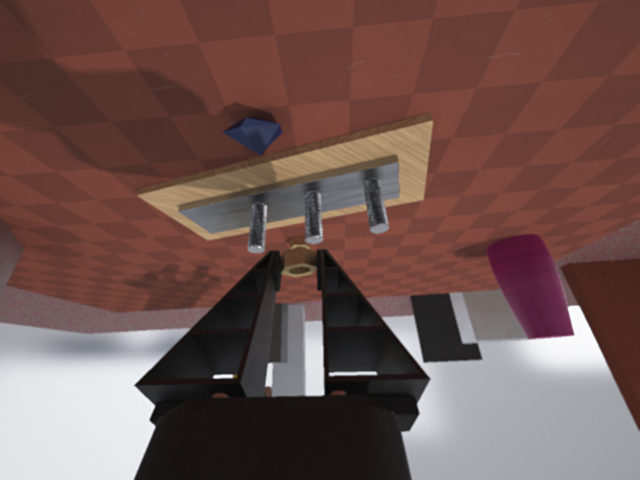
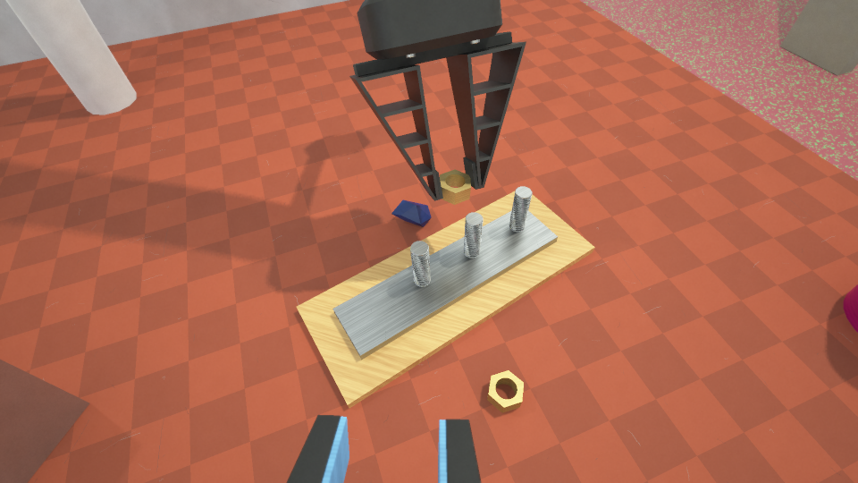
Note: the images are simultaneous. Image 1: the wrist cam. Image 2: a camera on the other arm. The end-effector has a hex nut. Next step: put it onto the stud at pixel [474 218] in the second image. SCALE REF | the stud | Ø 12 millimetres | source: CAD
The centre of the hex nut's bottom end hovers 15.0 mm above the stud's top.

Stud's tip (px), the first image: (314, 240)
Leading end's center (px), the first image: (298, 254)
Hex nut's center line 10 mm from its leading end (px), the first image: (299, 270)
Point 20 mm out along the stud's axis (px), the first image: (315, 268)
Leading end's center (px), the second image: (454, 192)
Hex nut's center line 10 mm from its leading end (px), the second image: (455, 181)
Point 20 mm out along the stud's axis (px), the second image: (475, 196)
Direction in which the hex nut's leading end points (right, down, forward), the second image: [-0.03, 0.64, 0.76]
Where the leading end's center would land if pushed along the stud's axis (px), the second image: (453, 209)
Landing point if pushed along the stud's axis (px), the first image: (297, 232)
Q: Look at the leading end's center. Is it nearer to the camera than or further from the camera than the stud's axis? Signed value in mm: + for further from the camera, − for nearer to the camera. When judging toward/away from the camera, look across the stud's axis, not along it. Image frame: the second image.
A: 8
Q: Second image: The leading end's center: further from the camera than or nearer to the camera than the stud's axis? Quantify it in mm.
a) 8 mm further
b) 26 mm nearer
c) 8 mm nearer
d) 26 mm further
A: a
